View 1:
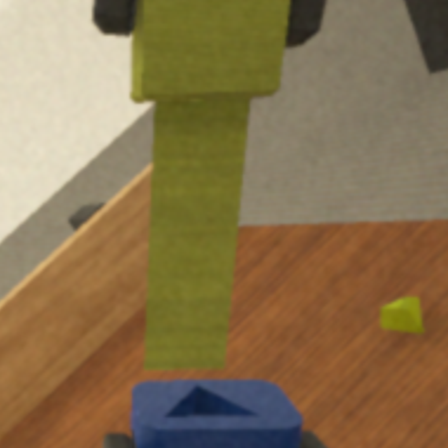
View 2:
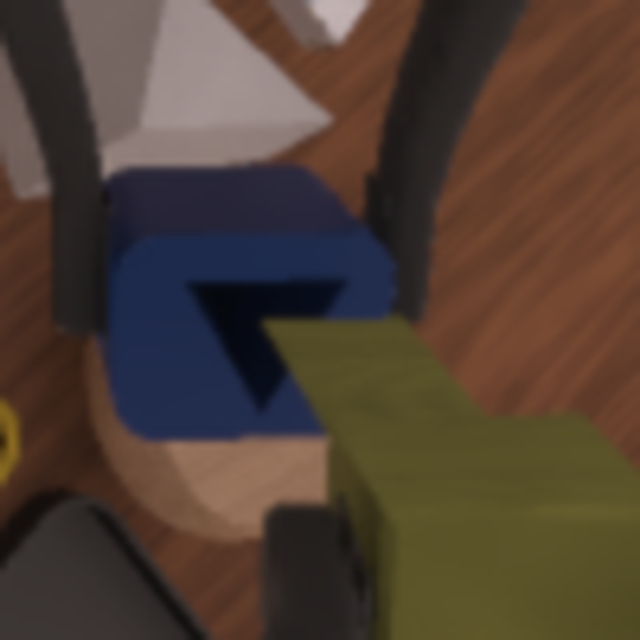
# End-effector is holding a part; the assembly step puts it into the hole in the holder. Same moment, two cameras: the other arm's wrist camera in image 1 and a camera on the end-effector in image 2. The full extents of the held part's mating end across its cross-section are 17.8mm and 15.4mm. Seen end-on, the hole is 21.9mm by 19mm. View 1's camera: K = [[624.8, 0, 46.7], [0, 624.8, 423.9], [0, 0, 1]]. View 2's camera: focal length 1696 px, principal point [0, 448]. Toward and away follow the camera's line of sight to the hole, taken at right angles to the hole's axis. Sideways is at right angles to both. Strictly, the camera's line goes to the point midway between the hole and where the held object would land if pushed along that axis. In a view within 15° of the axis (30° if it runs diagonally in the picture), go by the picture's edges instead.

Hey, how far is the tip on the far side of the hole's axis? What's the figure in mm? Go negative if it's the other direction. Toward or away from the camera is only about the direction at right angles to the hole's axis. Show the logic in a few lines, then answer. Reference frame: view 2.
View 2: tip at [330, 358], hole at [265, 326]
View 1: tip at [180, 361], hole at [206, 405]
Let g be the gap along the axis, d the offset away from view 2's camera, and s the offset to the right in view 2
s ≈ 5.1 mm
In view 2 it looks 7.6 mm out along the axis: 0.34 g + 0.94 d - 0.03 s = 7.6
In view 1 it looks 9.6 mm out along the axis: 0.92 g + 0.29 d - 0.28 s = 9.6
Solving: g = 10.6 mm, d = 4.4 mm
=> 4.4
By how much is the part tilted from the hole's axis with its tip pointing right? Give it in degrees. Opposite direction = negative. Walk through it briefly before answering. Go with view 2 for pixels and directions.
Tip at [330, 358]
50 mm back along its center line: [433, 513]
If it were straight, that would be at [432, 517]
The difference has a component of 2.3 px right
At about 10.23 px/mm, that's 2.3 / 10.23 = 0.2 mm
Its rear end leans asin(0.2 / 50) = 0° that way
=> 0
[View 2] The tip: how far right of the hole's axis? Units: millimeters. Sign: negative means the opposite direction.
5.1
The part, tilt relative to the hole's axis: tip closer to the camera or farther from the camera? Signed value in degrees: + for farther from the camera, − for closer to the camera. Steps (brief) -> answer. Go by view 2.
Tip at [330, 358]
50 mm back along its center line: [433, 513]
If it were straight, that would be at [432, 517]
The difference has a component of 2.7 px closer to the camera
At about 8.95 px/mm, that's 2.7 / 8.95 = 0.3 mm
Its rear end leans asin(0.3 / 50) = 0° that way
=> 0
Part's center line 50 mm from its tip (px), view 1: [196, 120]
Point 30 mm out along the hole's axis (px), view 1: [217, 277]
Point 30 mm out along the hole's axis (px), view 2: [308, 403]
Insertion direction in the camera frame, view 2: [-0.02, -0.37, 0.93]
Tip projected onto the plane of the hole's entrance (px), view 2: [314, 332]
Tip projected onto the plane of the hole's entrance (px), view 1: [177, 403]
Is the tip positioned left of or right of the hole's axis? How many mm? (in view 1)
Left, 6.6 mm
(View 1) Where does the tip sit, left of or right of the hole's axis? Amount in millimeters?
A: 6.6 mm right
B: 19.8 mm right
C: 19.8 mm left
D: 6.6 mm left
D
